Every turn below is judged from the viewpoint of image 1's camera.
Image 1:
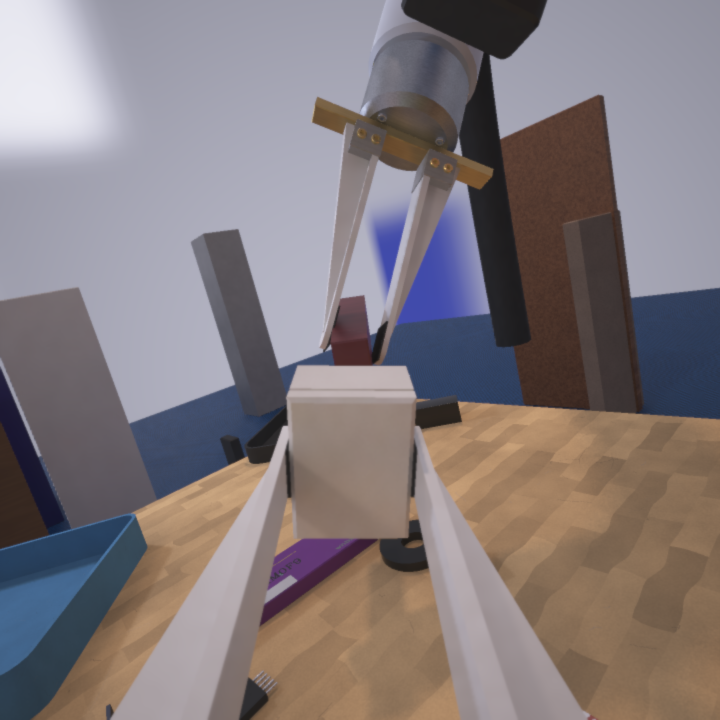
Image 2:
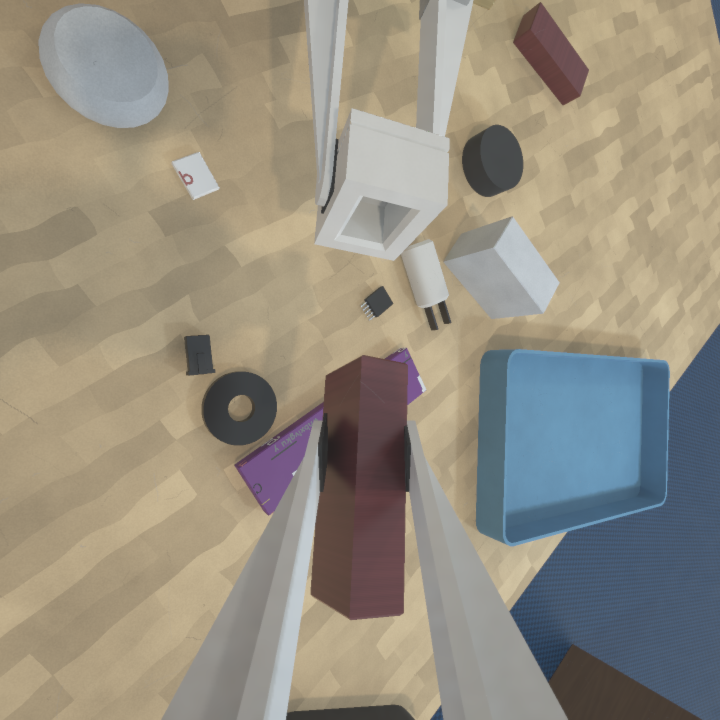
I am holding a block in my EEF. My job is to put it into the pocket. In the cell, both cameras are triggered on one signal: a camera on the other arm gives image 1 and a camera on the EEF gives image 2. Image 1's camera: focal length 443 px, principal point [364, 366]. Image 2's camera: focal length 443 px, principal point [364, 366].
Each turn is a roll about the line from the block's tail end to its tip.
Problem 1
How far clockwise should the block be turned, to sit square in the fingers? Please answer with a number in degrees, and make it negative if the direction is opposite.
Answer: 27
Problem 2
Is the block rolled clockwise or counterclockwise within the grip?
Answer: counterclockwise
